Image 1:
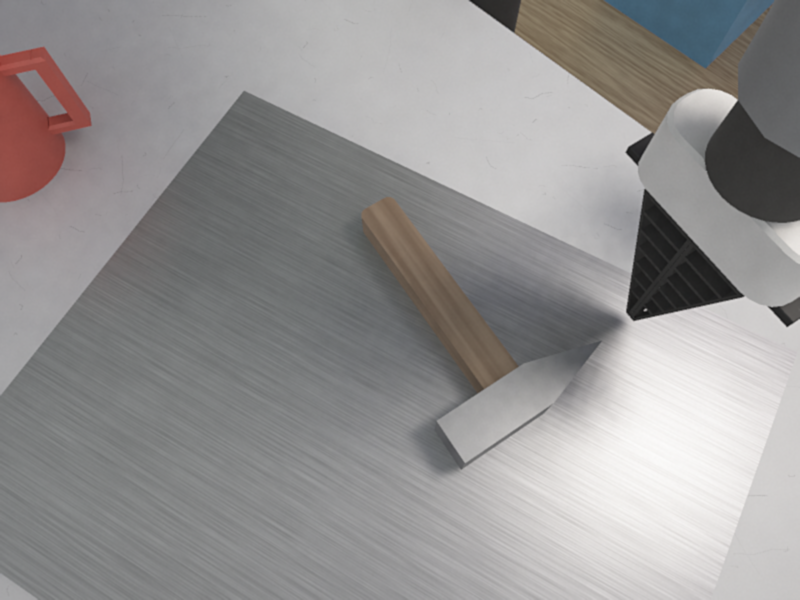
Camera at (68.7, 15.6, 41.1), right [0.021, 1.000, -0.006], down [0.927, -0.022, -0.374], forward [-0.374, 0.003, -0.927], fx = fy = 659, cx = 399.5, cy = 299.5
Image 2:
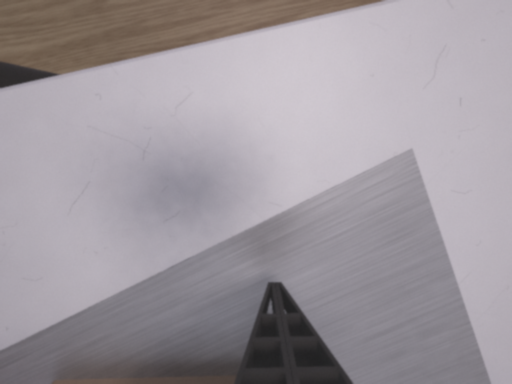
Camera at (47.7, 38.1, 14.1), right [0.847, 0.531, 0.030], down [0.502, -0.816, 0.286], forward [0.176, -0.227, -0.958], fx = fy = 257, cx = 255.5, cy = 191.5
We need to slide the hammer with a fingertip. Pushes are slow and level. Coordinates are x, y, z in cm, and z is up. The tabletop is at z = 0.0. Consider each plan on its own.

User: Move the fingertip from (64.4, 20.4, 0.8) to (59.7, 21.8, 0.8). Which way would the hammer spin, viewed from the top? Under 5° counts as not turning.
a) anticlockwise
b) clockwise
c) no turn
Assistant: b

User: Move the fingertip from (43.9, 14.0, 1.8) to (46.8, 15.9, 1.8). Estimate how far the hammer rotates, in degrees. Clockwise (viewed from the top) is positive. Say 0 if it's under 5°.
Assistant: 0

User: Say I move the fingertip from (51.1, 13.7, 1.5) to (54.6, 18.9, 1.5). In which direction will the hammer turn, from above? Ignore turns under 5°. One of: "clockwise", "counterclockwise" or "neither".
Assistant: clockwise

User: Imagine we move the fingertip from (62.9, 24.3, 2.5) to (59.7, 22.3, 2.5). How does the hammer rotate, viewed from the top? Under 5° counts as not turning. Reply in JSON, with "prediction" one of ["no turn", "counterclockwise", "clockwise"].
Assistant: {"prediction": "no turn"}

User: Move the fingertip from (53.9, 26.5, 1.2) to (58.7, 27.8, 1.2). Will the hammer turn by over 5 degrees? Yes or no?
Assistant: Yes

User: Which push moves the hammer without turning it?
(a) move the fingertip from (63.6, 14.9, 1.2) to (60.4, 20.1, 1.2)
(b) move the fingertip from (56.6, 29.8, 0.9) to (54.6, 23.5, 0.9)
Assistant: (a)
